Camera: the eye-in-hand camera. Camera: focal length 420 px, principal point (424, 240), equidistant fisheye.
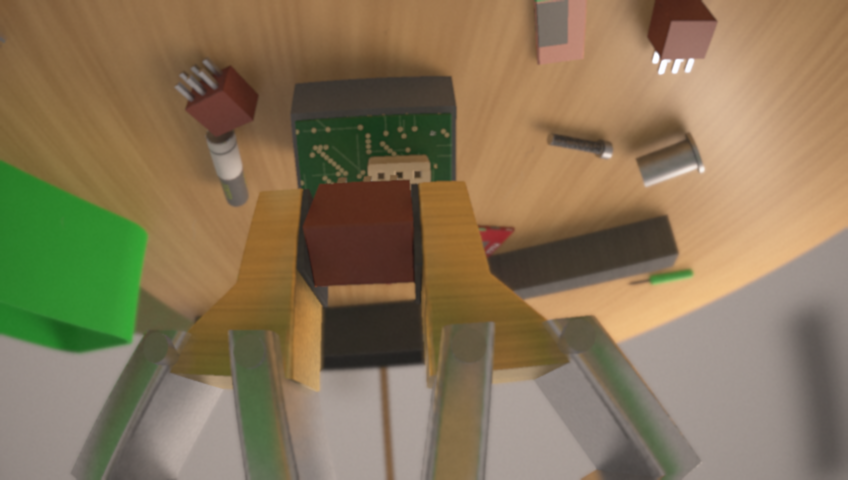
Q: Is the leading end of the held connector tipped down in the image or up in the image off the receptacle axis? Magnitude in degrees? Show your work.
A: Leading end at (369, 191)
20 mm back along its center line: (362, 243)
If it were straight, that would be at (364, 230)
The difference has a component of 13.8 px down in the image
At about 5.82 px/mm, that's 13.8 / 5.82 = 2.4 mm
Its rear end leans asin(2.4 / 20) = 7° that way, so its leading end points up in the image
Answer: 7 degrees up
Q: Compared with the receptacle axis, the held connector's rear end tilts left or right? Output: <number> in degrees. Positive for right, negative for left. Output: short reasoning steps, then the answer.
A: Leading end at (369, 191)
20 mm back along its center line: (362, 243)
If it were straight, that would be at (364, 230)
The difference has a component of 3.0 px left
At about 6.32 px/mm, that's 3.0 / 6.32 = 0.5 mm
Its rear end leans asin(0.5 / 20) = 1° that way, so its leading end points right
Answer: -1
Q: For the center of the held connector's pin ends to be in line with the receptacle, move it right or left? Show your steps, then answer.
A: Leading end at (369, 191), receptacle at (399, 184)
Gap along the axis ≈ 31.2 mm
Pushed straight in, it lands at (373, 156)
Its miss has a component of 24.9 px left
Scale that way ≈ 3.65 px/mm
Offset = 24.9 / 3.65 = 6.8 mm
Answer: right
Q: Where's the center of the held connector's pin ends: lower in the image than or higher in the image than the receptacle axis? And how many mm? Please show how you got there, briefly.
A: Leading end at (369, 191), receptacle at (399, 184)
Gap along the axis ≈ 31.2 mm
Pushed straight in, it lands at (373, 156)
Its miss has a component of 28.4 px up in the image
Scale that way ≈ 3.52 px/mm
Offset = 28.4 / 3.52 = 8.1 mm
Answer: 8.1 mm higher
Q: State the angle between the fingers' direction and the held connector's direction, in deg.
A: 33
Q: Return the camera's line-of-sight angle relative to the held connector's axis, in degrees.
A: 25
